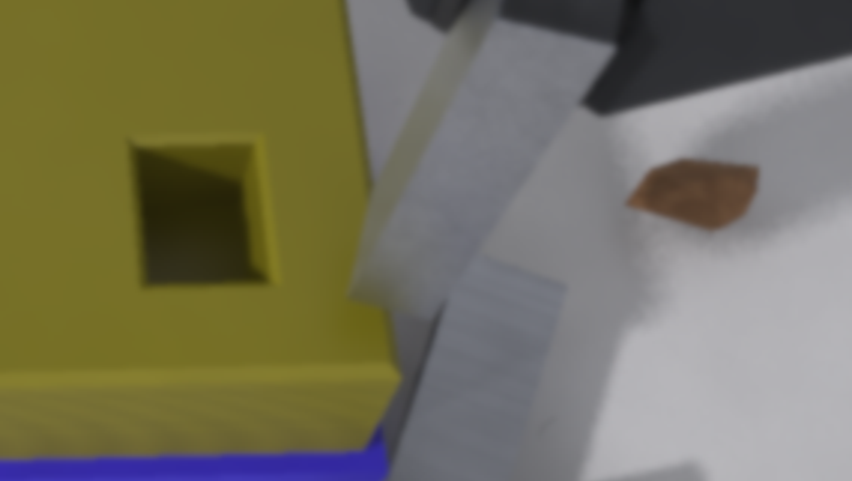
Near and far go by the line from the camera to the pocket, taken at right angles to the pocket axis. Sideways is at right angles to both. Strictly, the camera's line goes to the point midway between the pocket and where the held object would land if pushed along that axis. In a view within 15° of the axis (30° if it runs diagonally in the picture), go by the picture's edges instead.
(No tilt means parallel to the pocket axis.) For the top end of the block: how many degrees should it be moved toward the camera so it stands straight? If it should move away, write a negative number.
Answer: -7°
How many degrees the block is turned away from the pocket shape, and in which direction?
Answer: 18° clockwise
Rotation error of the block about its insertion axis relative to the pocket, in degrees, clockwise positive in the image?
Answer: +18
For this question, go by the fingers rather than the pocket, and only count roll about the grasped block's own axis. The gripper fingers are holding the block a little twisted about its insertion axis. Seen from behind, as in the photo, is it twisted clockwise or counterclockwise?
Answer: Counterclockwise
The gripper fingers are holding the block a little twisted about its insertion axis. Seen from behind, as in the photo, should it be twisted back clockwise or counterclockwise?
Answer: Clockwise
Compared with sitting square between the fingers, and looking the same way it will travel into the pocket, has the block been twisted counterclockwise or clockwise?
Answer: counterclockwise
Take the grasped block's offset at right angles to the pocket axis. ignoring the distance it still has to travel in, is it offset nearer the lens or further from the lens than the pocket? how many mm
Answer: nearer the lens, 0.7 mm
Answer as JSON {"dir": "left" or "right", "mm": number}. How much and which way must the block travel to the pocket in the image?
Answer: {"dir": "left", "mm": 26.4}
